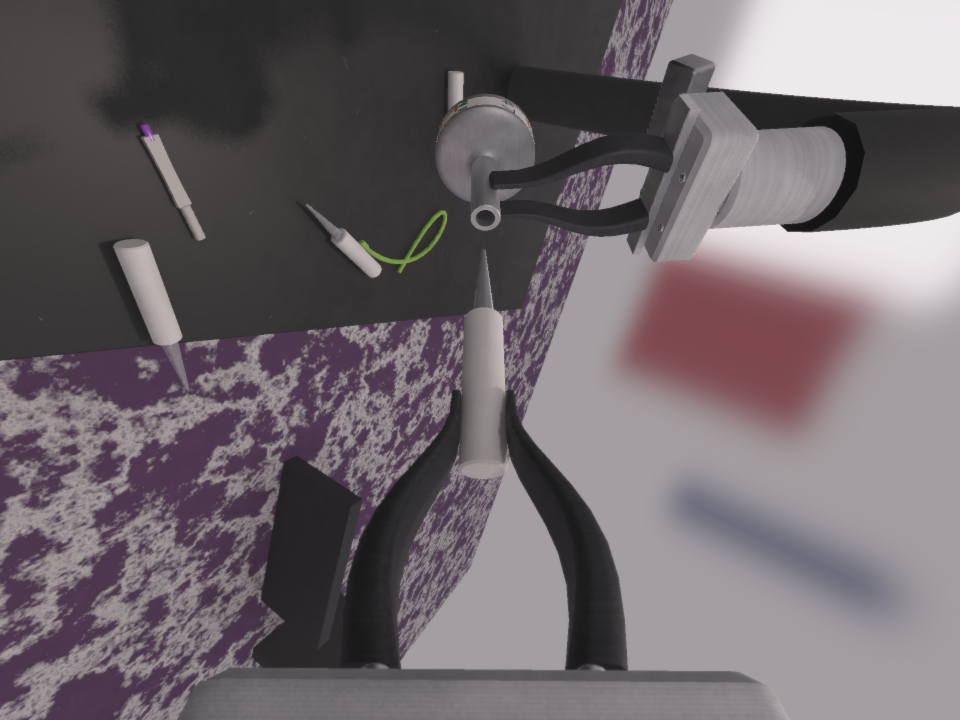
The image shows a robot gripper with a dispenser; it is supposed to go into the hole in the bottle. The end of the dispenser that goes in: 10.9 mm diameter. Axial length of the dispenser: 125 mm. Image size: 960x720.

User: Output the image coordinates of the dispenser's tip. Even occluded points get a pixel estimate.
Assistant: [483, 250]
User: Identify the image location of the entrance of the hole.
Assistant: [485, 218]
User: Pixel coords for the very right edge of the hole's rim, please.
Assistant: [495, 218]
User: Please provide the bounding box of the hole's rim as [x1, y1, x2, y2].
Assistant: [475, 210, 495, 226]
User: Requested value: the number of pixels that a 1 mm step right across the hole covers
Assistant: 1.7
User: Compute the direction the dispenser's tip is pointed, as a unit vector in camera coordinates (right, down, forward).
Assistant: [0.01, -0.81, 0.58]
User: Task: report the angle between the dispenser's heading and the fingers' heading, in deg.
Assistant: 27 degrees
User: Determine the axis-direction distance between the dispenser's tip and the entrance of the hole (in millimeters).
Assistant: 26.6 mm
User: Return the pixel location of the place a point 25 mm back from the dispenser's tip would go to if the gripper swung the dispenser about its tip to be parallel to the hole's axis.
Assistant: [483, 283]
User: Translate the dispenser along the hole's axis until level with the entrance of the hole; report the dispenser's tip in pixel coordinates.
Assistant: [483, 220]
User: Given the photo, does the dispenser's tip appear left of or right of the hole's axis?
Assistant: Left
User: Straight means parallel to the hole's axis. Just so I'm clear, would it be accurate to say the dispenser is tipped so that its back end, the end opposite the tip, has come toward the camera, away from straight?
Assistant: Yes
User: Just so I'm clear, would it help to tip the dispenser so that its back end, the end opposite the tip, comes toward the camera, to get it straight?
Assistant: No
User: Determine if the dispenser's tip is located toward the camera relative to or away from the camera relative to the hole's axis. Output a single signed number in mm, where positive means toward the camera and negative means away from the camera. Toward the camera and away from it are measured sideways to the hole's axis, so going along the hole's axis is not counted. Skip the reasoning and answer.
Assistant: -1.1
